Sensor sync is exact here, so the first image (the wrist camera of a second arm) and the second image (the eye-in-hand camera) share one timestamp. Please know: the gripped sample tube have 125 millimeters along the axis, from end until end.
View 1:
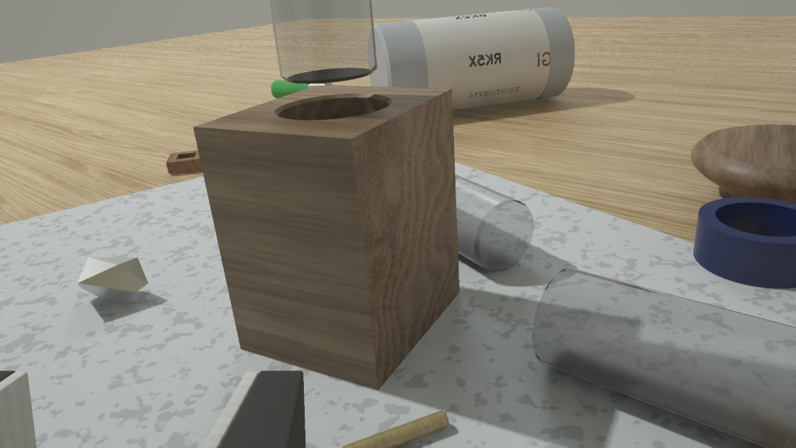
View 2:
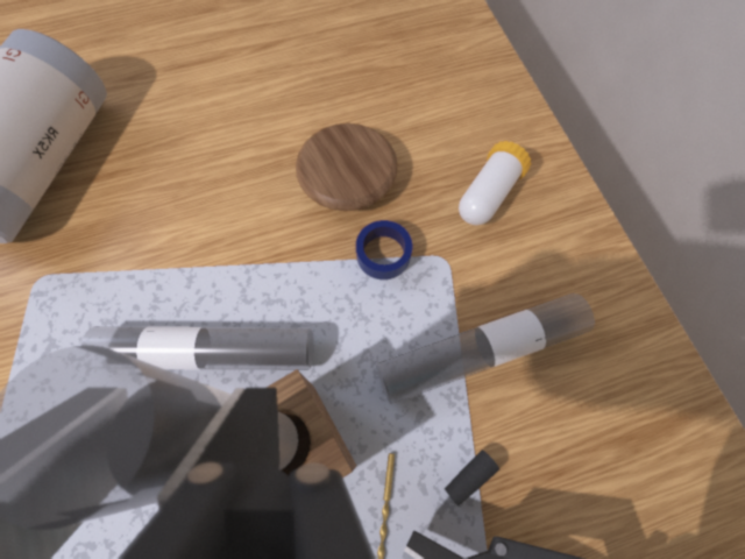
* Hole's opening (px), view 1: (333, 105)
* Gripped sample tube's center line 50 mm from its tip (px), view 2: (231, 439)
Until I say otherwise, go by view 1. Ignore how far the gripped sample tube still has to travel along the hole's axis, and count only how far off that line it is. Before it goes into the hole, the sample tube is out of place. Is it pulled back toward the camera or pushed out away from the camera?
Pushed out
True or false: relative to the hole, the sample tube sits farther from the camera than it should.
True
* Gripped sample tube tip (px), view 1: (329, 75)
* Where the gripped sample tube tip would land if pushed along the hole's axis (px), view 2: (272, 441)
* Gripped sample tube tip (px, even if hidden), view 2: (268, 441)
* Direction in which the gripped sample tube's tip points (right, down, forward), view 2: [0.00, 0.36, 0.93]
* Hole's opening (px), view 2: (277, 444)
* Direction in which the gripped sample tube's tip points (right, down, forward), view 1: [0.07, 0.92, 0.39]
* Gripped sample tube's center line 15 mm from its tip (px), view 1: (322, 11)
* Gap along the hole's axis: 7.1 mm
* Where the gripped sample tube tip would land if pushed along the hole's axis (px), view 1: (332, 103)
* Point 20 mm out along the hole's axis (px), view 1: (323, 21)
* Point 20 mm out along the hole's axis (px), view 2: (267, 443)
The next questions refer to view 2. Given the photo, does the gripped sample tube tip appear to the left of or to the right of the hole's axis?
Left
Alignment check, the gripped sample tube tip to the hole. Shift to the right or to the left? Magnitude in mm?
Right, 2.3 mm
